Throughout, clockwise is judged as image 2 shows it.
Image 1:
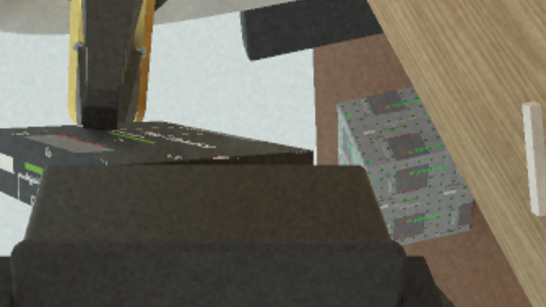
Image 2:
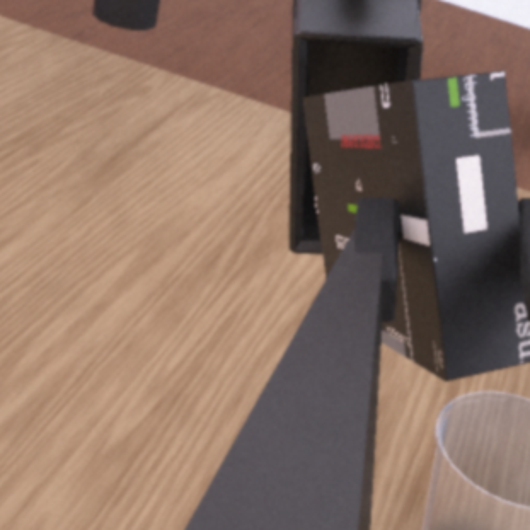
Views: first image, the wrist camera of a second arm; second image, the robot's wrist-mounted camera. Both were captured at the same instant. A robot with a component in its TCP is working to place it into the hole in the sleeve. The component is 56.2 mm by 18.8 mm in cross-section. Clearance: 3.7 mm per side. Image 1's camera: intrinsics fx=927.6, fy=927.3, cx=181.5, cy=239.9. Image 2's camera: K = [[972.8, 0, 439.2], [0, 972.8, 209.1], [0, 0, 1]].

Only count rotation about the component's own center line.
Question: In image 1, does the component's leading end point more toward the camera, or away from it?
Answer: toward

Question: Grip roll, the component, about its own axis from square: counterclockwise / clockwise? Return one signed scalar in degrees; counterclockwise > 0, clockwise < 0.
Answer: 7
